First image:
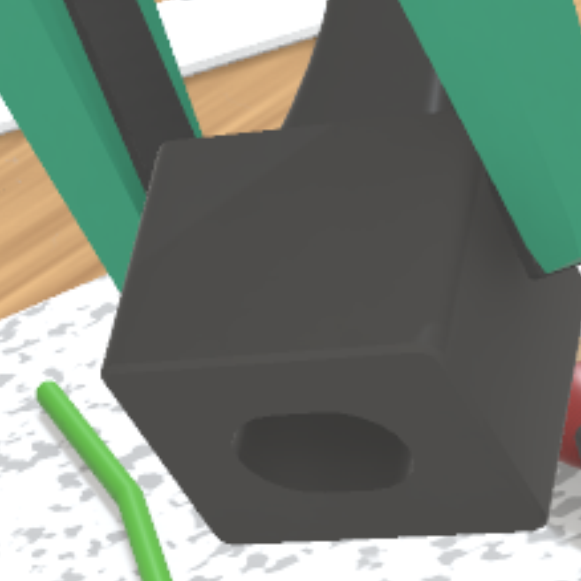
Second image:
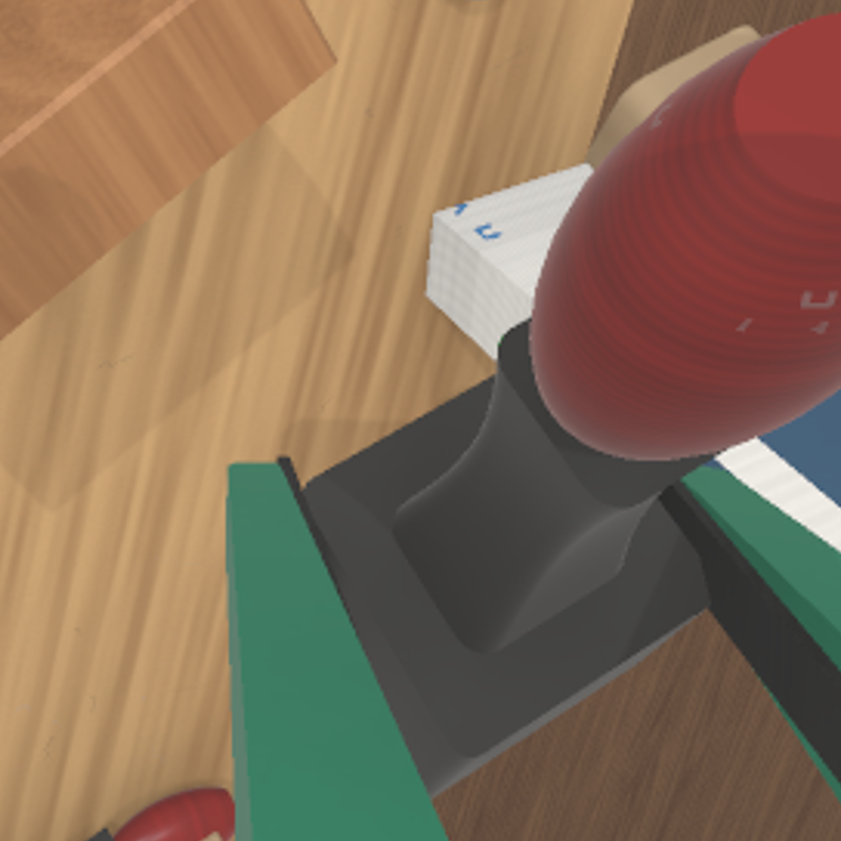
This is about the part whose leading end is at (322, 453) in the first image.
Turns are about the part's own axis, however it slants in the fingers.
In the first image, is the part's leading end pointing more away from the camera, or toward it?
Toward
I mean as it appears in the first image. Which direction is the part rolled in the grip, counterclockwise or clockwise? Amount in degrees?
27.6° clockwise
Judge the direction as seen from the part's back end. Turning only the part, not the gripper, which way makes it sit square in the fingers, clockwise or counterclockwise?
Clockwise
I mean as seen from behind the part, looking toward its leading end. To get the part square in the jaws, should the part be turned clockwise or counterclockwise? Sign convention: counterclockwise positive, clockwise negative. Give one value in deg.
-27.6
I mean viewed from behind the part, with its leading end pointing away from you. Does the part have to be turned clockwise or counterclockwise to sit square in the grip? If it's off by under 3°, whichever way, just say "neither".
Clockwise
